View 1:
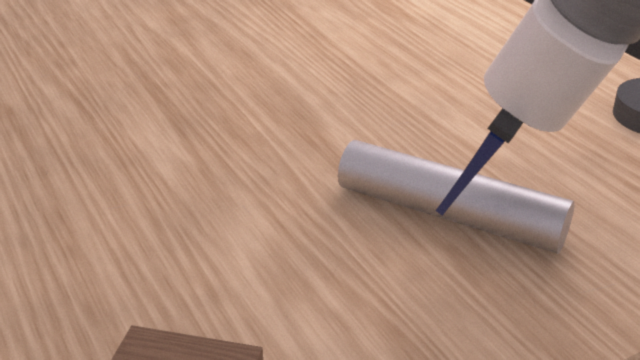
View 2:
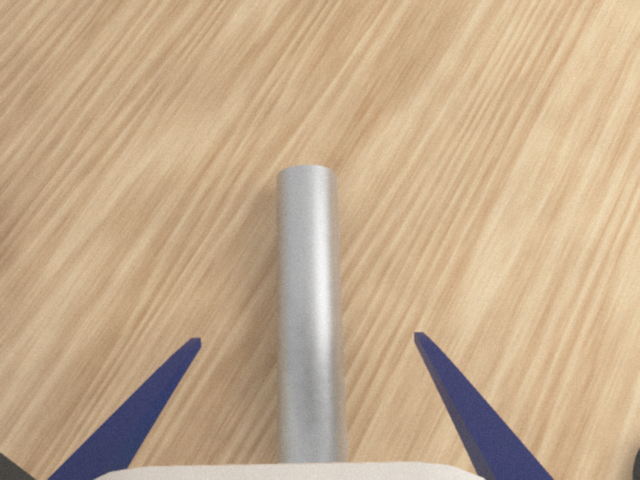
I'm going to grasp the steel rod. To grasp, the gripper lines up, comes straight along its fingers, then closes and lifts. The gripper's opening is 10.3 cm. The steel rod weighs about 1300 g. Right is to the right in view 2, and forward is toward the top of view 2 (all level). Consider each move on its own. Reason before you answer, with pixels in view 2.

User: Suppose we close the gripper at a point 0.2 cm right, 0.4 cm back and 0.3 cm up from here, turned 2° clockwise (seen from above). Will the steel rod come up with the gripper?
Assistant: Open fingertips: (202, 347) and (421, 348)
Their height above the table: 4.4 cm
Way in: clear.
Between the pads: nothing. They close 0.8 cm short of it.
Answer: No

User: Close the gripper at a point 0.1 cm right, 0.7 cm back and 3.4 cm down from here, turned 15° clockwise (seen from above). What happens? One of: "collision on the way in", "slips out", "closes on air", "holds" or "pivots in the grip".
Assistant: Open fingertips: (227, 322) and (398, 365)
Their height above the table: 0.7 cm
Way in: clear.
The fingers overlap it by 3.4 cm from their tips.
Width at the pads: 3.9 cm
Once gripped, the pads press on it about 15° from head-on.
Weight: about 1300 g
Center of mass: (309, 313)
That's more twist than the pads can resist.
Answer: pivots in the grip

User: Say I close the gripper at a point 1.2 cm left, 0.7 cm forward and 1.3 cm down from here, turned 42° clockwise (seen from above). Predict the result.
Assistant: Open fingertips: (216, 259) and (361, 389)
Their height above the table: 2.7 cm
Way in: clear.
The fingers overlap it by 1.1 cm from their tips.
They meet a corner or a slope.
That's too steep for friction to hold.
Answer: It slips out of the fingers as they lift.

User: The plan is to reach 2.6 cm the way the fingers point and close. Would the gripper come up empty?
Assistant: Open fingertips: (218, 315) and (400, 310)
Their height above the table: 1.7 cm
Way in: clear.
The fingers overlap it by 2.2 cm from their tips.
Width at the pads: 3.6 cm
Once gripped, the pads press on it head-on.
Weight: about 1300 g
Center of mass: (309, 313)
The pads can hold that.
Answer: No

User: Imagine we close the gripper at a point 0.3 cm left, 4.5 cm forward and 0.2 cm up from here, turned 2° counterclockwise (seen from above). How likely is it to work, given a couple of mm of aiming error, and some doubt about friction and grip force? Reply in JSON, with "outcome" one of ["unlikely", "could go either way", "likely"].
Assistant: Open fingertips: (200, 251) and (404, 238)
Their height above the table: 4.3 cm
Way in: clear.
Between the pads: nothing. They close 0.6 cm short of it.
Answer: {"outcome": "unlikely"}

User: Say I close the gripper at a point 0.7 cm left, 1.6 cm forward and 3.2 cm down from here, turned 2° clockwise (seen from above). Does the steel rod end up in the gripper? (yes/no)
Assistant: Open fingertips: (213, 302) and (386, 303)
Their height above the table: 0.9 cm
Way in: clear.
The fingers overlap it by 3.2 cm from their tips.
Width at the pads: 3.6 cm
Once gripped, the pads press on it head-on.
Weight: about 1300 g
Center of mass: (309, 313)
The pads can hold that.
Answer: yes
